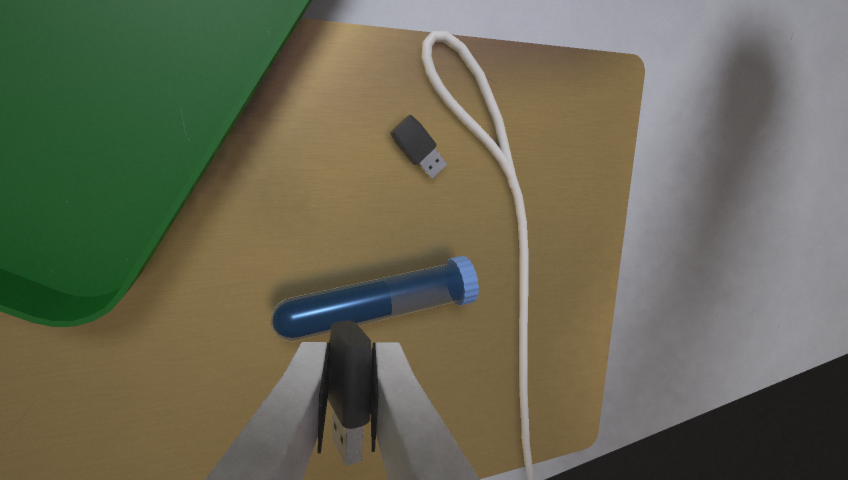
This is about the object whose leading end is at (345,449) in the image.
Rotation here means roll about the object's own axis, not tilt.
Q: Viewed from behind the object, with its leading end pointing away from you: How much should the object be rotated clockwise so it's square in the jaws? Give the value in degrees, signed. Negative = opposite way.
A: 21
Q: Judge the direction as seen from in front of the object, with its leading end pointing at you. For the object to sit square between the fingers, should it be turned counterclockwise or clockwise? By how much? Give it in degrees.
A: Counterclockwise, 21°
